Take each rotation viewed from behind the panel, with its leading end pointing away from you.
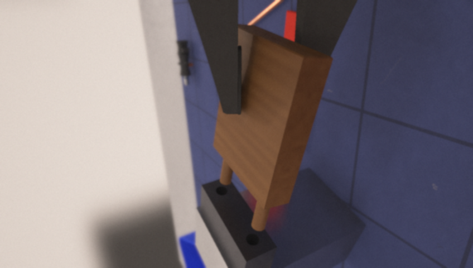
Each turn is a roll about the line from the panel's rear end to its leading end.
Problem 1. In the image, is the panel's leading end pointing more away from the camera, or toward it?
away

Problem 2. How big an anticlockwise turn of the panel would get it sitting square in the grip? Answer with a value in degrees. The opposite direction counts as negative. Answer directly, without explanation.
-27.4
